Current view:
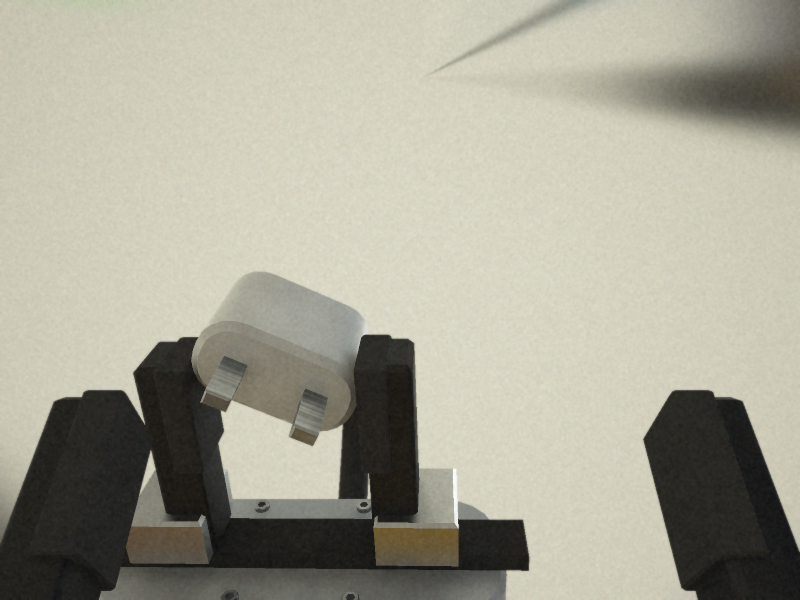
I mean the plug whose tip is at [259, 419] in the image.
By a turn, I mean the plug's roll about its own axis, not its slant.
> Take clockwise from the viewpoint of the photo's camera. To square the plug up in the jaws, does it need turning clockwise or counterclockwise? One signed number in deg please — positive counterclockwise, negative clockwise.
27.1
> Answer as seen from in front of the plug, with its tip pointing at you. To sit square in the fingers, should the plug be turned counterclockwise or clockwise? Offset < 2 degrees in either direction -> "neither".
counterclockwise
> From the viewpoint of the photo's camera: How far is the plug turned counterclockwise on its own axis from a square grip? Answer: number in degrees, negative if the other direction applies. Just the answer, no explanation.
-27.1
